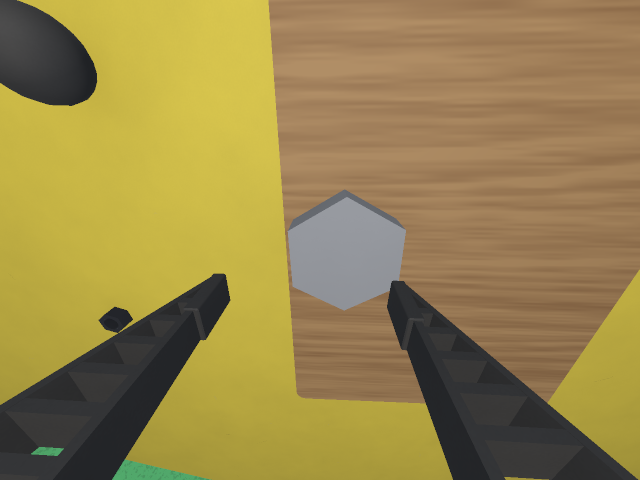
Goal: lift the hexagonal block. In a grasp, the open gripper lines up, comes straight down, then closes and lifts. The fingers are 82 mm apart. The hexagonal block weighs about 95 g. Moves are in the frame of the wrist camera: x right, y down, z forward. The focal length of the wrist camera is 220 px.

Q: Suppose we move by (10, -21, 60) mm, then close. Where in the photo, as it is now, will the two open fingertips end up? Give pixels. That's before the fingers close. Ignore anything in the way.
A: (272, 244) and (377, 248)

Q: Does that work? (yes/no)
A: no

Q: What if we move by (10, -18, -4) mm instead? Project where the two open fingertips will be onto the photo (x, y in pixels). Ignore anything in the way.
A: (244, 253) and (410, 259)

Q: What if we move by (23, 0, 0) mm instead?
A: (272, 287) and (433, 294)

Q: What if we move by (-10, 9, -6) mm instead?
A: (202, 308) and (372, 316)

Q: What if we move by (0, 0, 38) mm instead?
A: (251, 275) and (371, 280)

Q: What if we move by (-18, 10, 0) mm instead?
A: (193, 306) and (353, 313)

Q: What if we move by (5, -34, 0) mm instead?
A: (238, 220) and (399, 226)

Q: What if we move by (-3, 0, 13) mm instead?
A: (233, 282) and (376, 288)

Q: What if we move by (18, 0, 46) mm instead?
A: (279, 273) and (393, 278)
